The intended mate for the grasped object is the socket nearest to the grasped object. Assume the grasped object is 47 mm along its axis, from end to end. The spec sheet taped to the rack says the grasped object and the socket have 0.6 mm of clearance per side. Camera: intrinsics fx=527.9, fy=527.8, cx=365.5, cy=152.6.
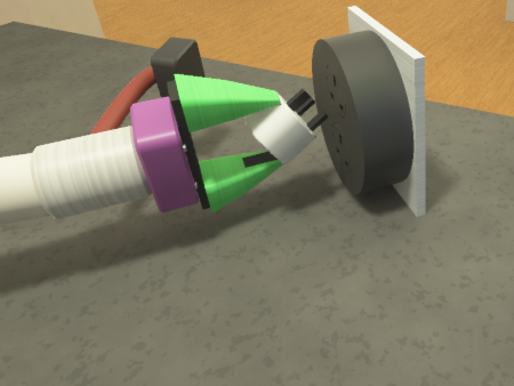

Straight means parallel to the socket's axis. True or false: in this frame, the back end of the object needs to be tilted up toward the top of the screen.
True
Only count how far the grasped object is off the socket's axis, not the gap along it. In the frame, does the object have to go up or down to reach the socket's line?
It has to go up in the frame.
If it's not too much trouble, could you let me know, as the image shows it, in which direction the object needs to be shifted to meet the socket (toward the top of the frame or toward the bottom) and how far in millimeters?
Toward the top of the frame, 1.9 mm
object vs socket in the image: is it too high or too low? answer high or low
low
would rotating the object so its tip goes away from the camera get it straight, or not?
yes
